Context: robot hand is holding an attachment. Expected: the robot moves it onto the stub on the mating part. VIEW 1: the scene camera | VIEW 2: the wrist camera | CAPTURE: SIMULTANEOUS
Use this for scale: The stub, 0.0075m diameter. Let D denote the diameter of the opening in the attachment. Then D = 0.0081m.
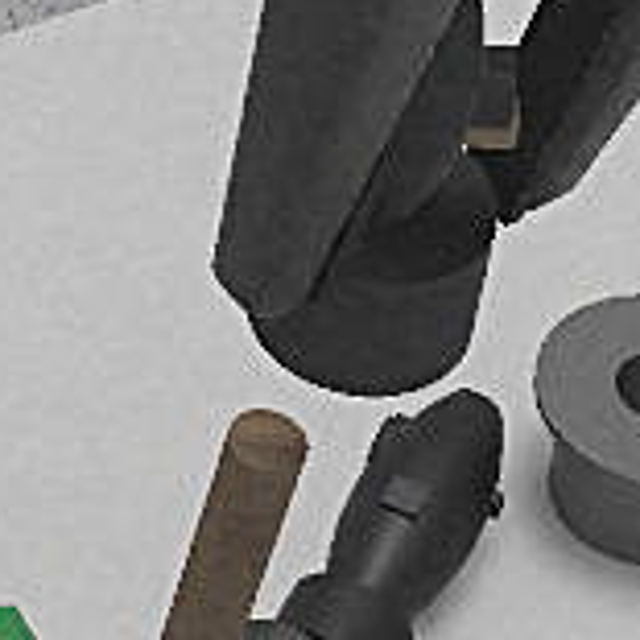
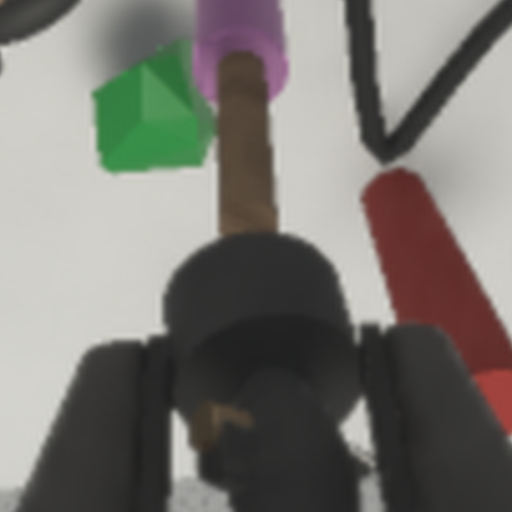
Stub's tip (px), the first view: x=268, y=440
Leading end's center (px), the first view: x=358, y=312
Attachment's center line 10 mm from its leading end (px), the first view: x=374, y=229
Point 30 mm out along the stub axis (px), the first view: x=348, y=204
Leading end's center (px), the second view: x=251, y=301
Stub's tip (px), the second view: x=248, y=226
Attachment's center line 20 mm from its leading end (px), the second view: x=280, y=432
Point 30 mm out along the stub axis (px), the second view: x=256, y=386
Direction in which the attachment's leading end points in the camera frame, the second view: [-0.20, -0.46, 0.87]
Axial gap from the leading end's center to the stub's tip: 2.1 cm
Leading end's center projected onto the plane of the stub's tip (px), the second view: x=246, y=193
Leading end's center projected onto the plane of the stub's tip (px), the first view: x=300, y=477
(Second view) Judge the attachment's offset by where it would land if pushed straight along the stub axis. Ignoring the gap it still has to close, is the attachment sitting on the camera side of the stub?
Yes
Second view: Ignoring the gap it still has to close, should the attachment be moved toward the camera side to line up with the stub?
No
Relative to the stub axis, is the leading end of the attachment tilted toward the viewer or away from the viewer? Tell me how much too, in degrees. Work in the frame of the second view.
3° toward
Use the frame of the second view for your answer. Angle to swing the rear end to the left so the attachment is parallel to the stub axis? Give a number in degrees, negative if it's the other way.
6
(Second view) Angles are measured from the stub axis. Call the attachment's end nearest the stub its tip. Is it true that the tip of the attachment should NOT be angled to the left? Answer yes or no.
yes
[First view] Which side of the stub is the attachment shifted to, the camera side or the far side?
The camera side, 3 mm.
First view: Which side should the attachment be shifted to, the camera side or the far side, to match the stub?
The far side, 3 mm.
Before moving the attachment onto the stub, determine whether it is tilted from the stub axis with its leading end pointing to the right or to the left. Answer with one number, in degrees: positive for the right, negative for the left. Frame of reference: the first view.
6
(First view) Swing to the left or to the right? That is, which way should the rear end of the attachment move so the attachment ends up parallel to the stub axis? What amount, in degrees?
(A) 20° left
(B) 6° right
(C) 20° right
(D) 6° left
B
